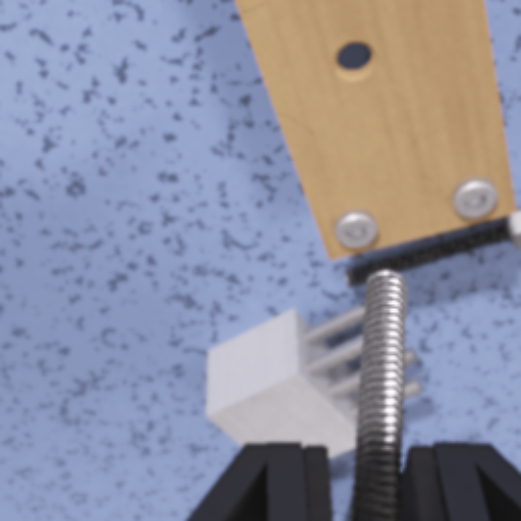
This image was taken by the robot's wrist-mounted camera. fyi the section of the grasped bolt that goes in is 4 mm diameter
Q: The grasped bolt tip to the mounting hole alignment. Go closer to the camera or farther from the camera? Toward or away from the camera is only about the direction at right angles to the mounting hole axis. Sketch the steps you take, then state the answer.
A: Tip at (386, 284), mounting hole at (354, 61)
Gap along the axis ≈ 42.4 mm
Pushed straight in, it lands at (351, 54)
Its miss has a component of 7.2 px closer to the camera
Scale that way ≈ 7.22 px/mm
Offset = 7.2 / 7.22 = 1.0 mm
Final answer: Farther
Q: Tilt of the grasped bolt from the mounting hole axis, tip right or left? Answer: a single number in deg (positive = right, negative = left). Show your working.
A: Tip at (386, 284)
20 mm back along its center line: (378, 451)
If it were straight, that would be at (411, 450)
The difference has a component of 32.8 px left
At about 12.3 px/mm, that's 32.8 / 12.3 = 2.7 mm
Its tail end leans asin(2.7 / 20) = 8° that way, so its tip points right
Final answer: 8
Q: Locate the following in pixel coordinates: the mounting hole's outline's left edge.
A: (337, 65)
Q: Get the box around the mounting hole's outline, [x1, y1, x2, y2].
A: [336, 44, 372, 77]
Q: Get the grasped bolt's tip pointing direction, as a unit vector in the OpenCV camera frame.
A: [0.13, -0.76, 0.64]
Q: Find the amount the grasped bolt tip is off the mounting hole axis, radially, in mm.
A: 1.0
